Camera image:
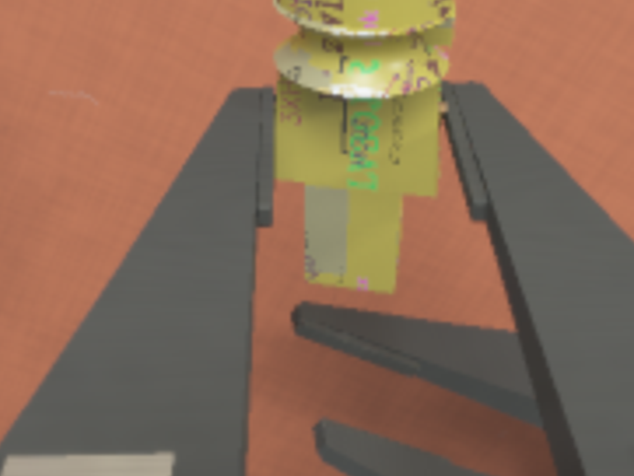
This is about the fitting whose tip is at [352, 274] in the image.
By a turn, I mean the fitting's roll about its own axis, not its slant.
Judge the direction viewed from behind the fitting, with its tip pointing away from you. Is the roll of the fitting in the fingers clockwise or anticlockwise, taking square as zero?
Clockwise

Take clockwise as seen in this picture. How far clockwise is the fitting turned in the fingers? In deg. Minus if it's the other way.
12

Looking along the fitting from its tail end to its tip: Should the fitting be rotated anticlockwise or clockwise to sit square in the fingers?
Anticlockwise

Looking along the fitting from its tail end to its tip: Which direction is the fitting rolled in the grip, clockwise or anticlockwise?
Clockwise
